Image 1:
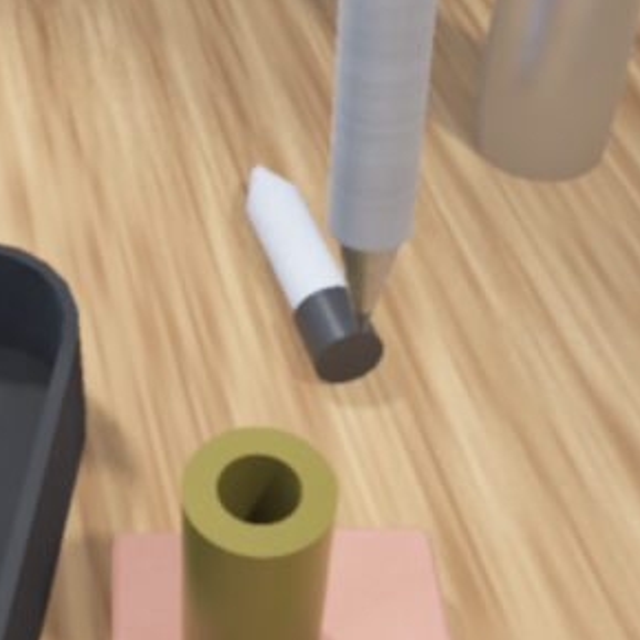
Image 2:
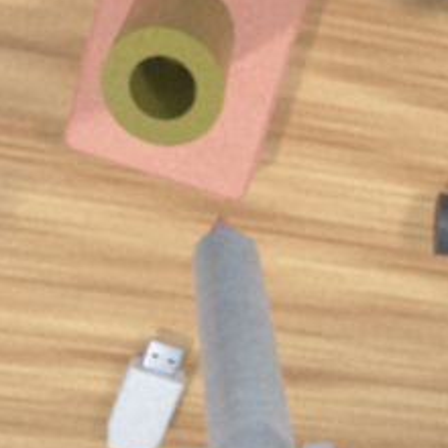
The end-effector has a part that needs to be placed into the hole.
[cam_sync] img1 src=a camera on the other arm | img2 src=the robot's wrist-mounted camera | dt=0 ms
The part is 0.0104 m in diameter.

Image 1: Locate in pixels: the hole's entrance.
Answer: (259, 489)

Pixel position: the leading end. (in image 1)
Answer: (361, 330)

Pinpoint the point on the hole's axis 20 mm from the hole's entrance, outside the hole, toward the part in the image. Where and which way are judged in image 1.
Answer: (265, 387)

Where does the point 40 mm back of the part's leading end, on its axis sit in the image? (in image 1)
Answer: (382, 60)

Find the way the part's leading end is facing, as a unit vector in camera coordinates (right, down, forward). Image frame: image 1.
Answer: [0.04, 0.81, 0.59]

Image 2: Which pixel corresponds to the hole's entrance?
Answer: (162, 88)

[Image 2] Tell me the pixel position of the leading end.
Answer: (220, 217)

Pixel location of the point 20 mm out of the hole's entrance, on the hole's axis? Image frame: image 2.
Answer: (151, 124)

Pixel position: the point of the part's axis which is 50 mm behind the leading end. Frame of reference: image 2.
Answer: (239, 356)

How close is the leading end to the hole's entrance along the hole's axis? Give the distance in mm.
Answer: 13.7 mm

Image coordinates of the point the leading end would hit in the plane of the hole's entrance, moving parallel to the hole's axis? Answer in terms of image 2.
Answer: (225, 189)

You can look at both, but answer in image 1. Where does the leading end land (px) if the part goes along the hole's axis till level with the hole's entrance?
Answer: (352, 398)

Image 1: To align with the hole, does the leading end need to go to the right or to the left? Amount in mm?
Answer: left, 11.0 mm

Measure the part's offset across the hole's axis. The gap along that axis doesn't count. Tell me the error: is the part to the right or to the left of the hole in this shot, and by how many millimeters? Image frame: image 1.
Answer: To the right, 11.0 millimeters

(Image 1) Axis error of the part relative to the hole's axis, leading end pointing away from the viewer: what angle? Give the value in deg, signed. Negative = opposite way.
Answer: -6

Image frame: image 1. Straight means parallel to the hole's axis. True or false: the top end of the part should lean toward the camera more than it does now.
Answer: True

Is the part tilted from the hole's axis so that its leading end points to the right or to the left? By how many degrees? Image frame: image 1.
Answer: right, 2°

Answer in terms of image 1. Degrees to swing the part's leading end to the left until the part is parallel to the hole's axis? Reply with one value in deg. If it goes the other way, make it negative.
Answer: 2

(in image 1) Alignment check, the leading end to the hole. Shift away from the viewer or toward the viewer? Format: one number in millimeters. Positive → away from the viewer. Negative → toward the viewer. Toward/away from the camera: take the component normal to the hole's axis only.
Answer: -16.6

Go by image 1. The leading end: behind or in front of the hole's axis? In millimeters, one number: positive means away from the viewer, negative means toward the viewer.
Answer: 16.6

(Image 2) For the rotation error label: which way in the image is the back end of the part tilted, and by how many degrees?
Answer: Right, 6°

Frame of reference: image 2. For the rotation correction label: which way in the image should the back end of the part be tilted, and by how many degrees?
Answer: Left, 6°

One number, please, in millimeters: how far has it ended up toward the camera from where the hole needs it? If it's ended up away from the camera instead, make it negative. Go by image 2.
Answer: -14.5 mm

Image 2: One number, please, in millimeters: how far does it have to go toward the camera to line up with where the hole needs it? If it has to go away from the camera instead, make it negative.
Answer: +14.5 mm
